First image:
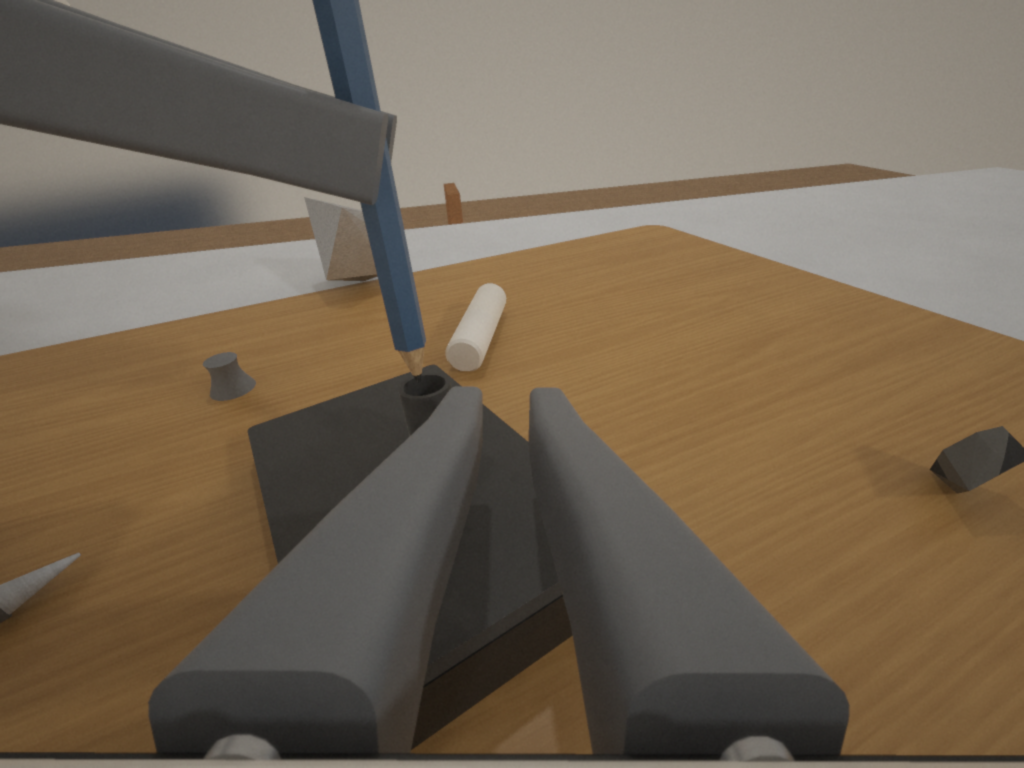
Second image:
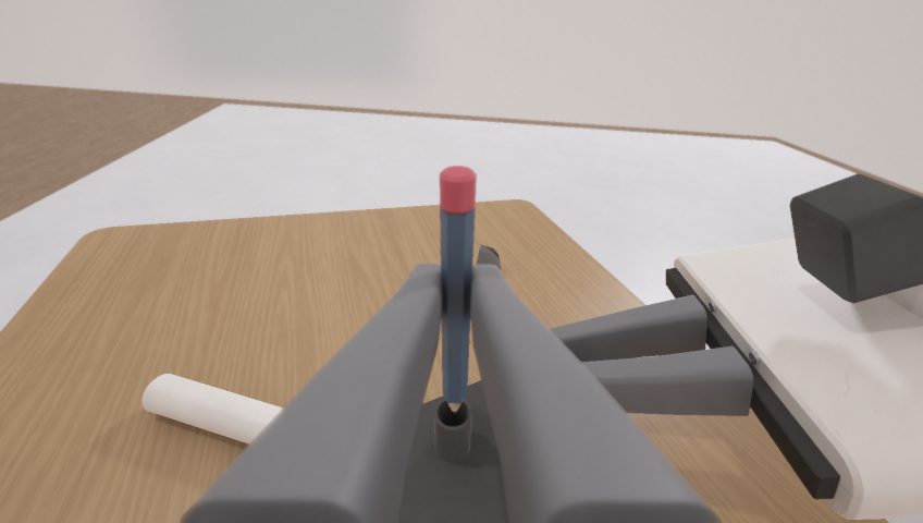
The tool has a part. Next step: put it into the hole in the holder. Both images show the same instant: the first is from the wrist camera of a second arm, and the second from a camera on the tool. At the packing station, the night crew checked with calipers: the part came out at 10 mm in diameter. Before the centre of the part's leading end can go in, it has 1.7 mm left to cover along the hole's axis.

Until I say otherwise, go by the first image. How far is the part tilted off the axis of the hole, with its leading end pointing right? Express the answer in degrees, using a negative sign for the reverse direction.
0
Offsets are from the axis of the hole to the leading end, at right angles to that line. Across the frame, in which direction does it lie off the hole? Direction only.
left
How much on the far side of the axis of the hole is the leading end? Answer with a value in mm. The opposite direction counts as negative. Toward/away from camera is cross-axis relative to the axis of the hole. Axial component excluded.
0
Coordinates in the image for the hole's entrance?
(424, 385)
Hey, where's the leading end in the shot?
(418, 382)
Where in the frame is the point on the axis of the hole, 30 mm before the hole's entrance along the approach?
(404, 293)
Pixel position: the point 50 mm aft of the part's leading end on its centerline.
(382, 214)
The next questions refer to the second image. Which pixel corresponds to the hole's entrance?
(453, 412)
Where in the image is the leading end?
(454, 412)
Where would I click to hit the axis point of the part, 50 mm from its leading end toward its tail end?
(455, 326)
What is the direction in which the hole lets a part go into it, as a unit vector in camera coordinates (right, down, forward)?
[-0.02, 0.82, 0.57]
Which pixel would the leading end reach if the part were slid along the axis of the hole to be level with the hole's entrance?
(454, 415)
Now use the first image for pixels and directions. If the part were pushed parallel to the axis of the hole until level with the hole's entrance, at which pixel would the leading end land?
(419, 386)
